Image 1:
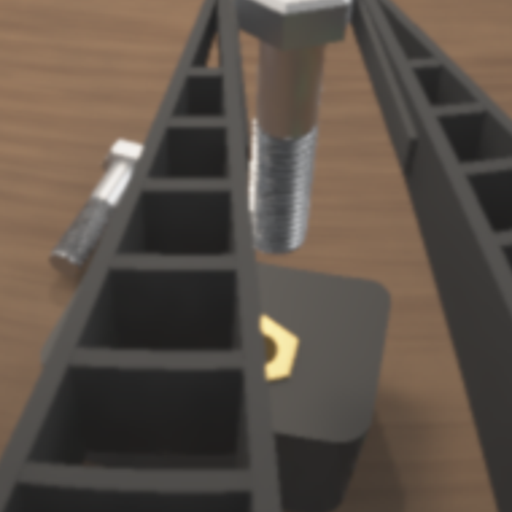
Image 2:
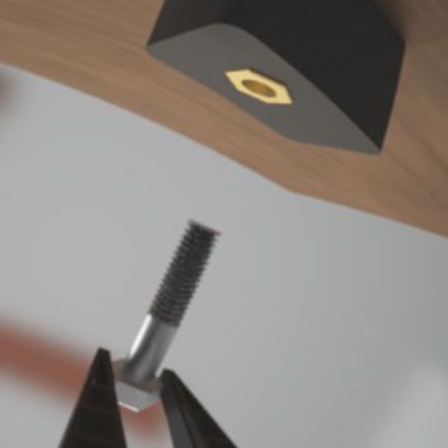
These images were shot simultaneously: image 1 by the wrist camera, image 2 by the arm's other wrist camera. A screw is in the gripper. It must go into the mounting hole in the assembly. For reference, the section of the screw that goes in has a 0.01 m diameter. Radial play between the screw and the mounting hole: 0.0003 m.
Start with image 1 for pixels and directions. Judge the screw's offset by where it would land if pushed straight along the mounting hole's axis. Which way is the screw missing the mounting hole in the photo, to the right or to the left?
It's missing it to the right.
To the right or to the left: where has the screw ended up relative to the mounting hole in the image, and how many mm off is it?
To the right, 2.4 mm
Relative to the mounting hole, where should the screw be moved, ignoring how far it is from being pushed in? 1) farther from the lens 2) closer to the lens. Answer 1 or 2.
1
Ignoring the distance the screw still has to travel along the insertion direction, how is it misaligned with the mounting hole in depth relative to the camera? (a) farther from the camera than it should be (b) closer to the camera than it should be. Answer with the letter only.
b
